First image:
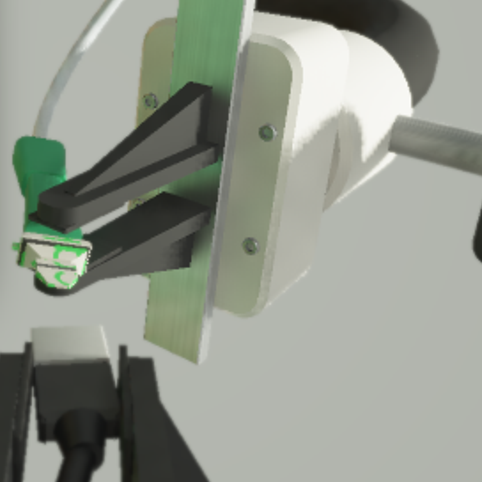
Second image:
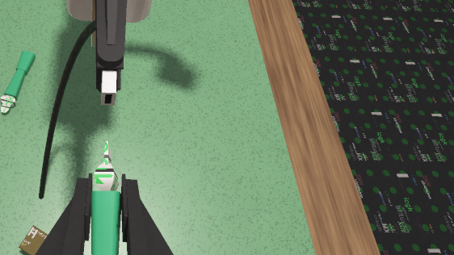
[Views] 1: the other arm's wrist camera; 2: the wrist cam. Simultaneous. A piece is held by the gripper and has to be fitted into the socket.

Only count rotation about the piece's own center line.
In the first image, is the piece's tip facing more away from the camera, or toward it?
toward

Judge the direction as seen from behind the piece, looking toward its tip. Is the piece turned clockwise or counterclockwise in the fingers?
counterclockwise

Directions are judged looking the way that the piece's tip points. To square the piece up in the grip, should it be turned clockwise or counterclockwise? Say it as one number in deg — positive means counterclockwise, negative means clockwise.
-8

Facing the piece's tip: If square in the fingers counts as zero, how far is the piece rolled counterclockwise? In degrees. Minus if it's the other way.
-8
